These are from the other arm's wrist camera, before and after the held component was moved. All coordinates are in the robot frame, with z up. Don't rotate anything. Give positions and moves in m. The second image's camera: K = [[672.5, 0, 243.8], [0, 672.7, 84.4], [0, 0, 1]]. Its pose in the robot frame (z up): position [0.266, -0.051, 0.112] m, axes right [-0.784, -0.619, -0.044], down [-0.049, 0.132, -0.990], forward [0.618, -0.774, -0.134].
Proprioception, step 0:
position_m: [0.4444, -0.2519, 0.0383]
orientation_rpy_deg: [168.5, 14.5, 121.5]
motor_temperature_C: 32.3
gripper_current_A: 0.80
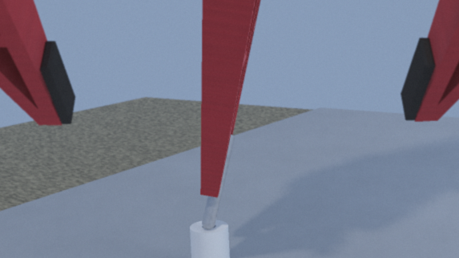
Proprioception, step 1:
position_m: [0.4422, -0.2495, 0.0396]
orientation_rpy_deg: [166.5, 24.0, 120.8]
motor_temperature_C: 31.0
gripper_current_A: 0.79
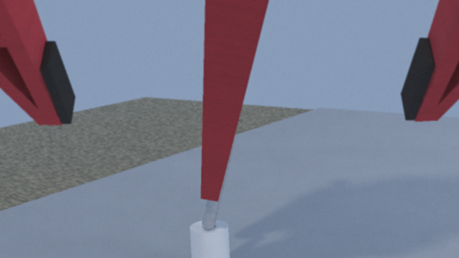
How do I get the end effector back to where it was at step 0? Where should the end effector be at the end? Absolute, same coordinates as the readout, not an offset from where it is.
[0.4444, -0.2519, 0.0383]

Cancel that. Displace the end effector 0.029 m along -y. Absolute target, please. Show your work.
Now at [0.4422, -0.2495, 0.0396]
Move by [0.0000, -0.0290, 0.0000]
x: 0.4422 + 0.0000 = 0.4422
y: -0.2495 - 0.0290 = -0.2785
z: 0.0396 + 0.0000 = 0.0396
Answer: [0.4422, -0.2785, 0.0396]
